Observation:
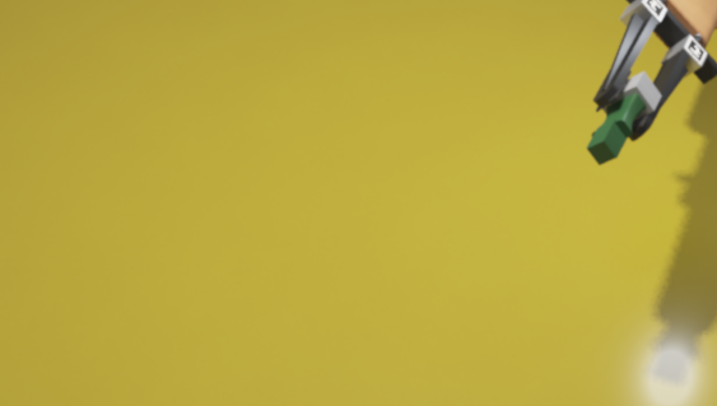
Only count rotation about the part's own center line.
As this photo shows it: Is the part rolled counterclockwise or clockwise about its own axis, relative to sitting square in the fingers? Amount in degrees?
8.6° clockwise

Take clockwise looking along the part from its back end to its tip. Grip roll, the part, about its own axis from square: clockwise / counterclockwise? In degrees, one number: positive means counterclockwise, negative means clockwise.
8.6

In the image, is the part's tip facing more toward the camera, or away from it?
Toward

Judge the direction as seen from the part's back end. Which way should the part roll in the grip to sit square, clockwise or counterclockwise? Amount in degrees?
8.6° clockwise

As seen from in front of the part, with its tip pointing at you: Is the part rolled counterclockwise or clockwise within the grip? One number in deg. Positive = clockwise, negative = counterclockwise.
8.6
